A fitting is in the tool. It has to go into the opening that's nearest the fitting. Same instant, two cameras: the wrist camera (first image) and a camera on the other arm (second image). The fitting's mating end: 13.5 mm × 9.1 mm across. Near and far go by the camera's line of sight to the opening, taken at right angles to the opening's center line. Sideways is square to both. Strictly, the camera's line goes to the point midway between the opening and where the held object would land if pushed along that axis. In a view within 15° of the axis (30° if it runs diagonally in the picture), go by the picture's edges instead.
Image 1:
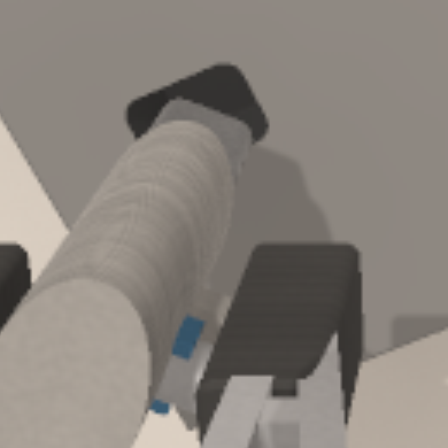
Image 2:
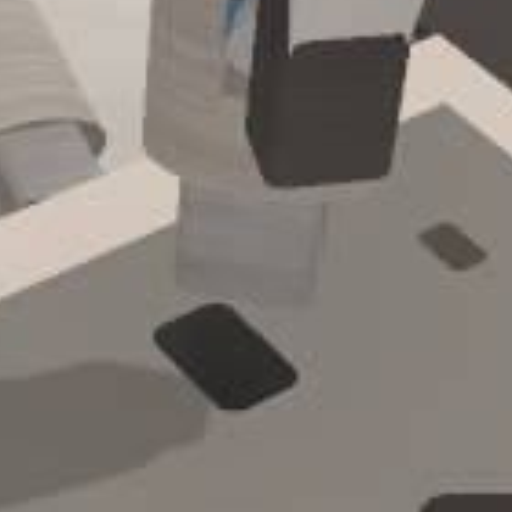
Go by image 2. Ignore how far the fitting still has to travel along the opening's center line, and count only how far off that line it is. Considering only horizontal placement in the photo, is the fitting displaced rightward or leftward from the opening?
It's displaced rightward.

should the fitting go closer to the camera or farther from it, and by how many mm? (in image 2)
farther from the camera, 2 mm

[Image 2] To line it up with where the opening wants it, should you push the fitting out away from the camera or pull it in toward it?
Push out

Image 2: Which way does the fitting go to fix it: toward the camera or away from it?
Away from the camera, 2 mm.

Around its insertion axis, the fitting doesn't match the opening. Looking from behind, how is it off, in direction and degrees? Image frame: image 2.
Counter-clockwise by 43°

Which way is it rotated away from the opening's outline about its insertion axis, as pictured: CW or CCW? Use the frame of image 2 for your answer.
CCW

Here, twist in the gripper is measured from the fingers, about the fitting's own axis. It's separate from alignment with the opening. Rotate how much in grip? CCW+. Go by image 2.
+23°

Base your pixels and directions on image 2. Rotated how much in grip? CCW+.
-23°
